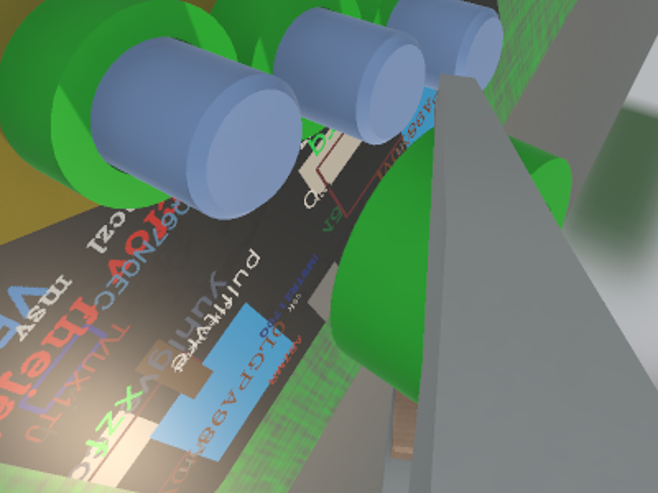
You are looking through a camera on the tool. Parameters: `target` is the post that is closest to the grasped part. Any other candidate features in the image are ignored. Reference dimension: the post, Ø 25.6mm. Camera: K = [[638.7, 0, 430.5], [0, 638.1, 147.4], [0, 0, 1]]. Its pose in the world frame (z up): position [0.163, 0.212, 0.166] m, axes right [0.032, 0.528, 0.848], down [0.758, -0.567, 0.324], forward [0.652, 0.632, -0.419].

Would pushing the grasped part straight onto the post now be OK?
No. Swing the grasped part's back end 4° up in the image, pivoting on its leading end. Move the grasped part 1.9 mm up in the image and 4.5 mm towards the camera. Then guide it straight on.

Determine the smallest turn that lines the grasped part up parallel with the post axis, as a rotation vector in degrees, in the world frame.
[-3, -2, 0]

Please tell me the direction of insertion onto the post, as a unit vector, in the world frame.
[0.00, 0.00, -1.00]

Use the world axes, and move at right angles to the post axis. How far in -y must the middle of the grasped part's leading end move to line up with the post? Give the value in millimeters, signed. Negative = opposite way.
1.1

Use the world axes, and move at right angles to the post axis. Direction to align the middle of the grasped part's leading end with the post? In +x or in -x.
-x

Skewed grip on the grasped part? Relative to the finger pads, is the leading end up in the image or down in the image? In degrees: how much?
Hard to tell from this view: somewhere between 8° up and 27° down. A closer look or another angle would help.

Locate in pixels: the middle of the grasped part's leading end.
(417, 237)

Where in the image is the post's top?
(258, 151)

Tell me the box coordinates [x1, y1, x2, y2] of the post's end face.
[206, 89, 301, 212]

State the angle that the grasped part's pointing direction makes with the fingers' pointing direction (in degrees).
57°

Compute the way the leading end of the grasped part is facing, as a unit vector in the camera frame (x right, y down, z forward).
[-0.82, -0.38, 0.43]

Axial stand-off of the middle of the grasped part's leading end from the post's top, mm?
30.4 mm

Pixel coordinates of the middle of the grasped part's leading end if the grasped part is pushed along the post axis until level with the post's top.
(268, 169)
